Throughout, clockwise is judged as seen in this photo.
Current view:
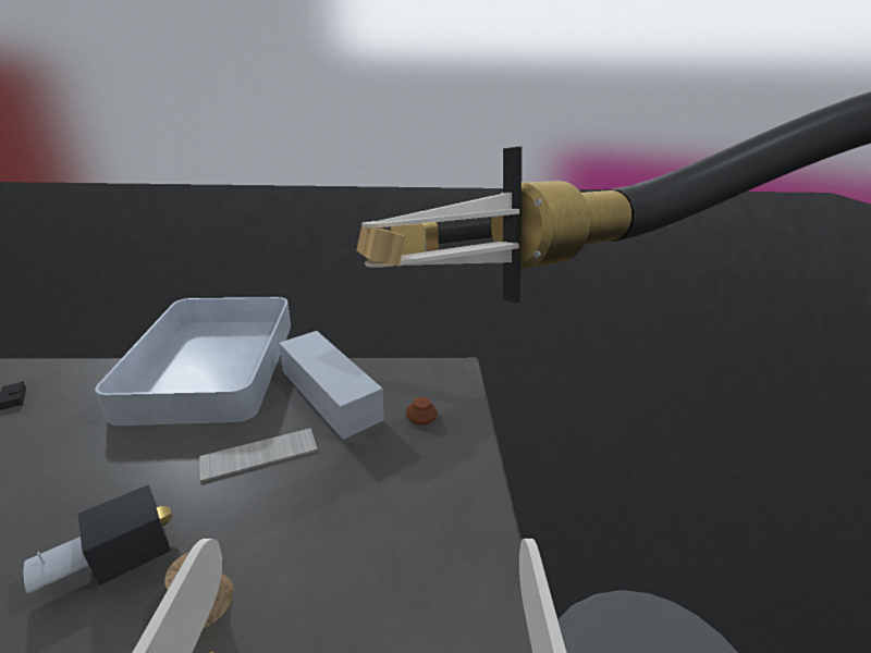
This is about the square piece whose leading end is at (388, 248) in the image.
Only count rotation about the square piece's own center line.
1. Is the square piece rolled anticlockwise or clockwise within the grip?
Clockwise
